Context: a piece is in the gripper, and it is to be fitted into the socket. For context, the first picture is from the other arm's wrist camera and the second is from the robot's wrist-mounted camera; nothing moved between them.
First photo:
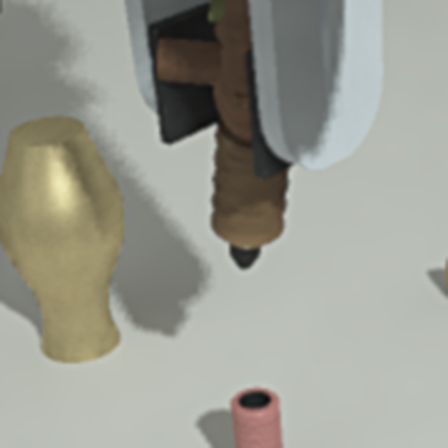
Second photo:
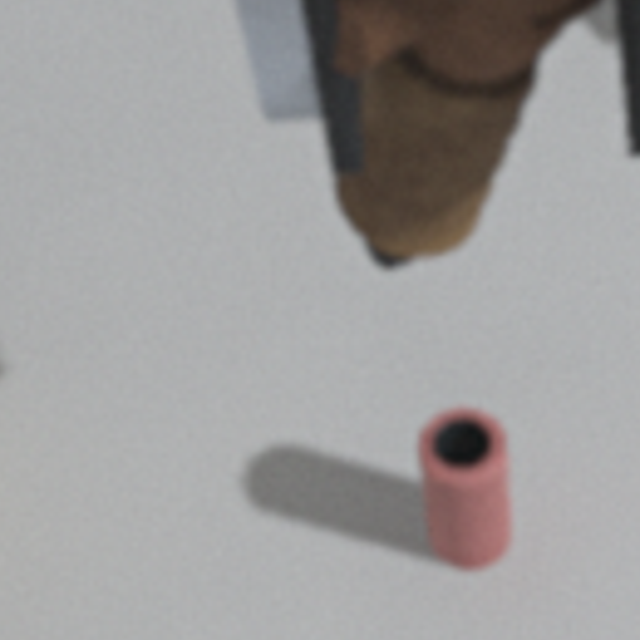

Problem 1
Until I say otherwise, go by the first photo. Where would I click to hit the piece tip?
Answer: (243, 265)
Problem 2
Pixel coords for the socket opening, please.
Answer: (254, 400)
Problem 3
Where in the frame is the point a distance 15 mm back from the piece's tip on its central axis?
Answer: (249, 201)
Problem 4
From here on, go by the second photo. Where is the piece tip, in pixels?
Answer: (386, 257)
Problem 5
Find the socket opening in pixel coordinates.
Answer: (462, 443)
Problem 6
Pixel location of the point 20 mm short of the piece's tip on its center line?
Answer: (432, 125)
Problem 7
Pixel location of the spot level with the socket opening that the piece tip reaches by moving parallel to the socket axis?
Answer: (406, 403)
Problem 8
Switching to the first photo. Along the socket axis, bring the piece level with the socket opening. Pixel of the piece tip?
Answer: (253, 377)
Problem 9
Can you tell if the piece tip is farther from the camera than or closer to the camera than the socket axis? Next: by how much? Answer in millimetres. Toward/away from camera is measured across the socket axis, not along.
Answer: 8 mm farther
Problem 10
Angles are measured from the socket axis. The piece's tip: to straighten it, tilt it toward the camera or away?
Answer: Toward, by 15°.
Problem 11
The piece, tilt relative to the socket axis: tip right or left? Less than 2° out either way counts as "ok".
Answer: left
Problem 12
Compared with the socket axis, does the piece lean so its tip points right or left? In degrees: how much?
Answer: 7° left
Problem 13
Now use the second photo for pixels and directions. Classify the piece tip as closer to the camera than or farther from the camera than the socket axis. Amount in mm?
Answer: 6 mm farther
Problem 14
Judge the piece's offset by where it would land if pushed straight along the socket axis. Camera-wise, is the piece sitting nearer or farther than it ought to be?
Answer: farther
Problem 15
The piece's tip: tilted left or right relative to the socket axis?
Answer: left
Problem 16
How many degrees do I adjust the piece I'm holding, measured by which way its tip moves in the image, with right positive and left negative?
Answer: 16°
